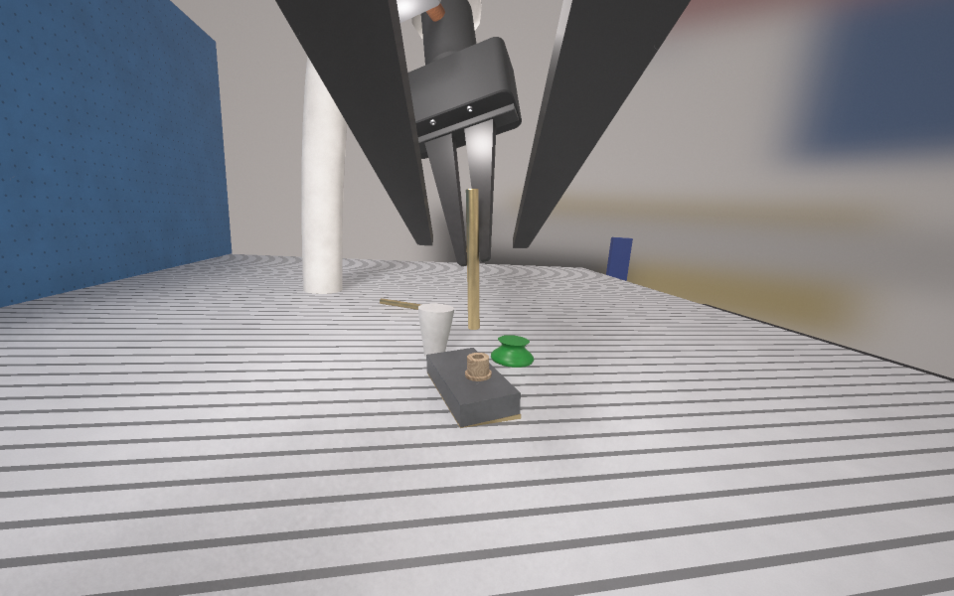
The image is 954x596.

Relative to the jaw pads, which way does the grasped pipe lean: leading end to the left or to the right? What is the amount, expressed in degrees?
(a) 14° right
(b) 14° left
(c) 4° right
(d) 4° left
b

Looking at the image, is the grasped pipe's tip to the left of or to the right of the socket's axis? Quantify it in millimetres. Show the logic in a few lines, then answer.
Leading end at (473, 327), socket at (478, 356)
Gap along the axis ≈ 25.6 mm
Pushed straight in, it lands at (474, 356)
Its miss has a component of 3.8 px to the left
Scale that way ≈ 1.17 px/mm
Offset = 3.8 / 1.17 = 3.2 mm
Answer: Left, 3.2 mm

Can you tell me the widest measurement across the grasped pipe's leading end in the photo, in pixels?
12 px

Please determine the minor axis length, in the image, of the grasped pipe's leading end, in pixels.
4 px

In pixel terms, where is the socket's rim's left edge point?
(472, 356)

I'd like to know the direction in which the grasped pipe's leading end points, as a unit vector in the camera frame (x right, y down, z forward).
[0.01, 0.97, 0.24]

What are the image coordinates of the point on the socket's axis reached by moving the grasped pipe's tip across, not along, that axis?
(477, 328)

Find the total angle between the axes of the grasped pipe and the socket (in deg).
0°
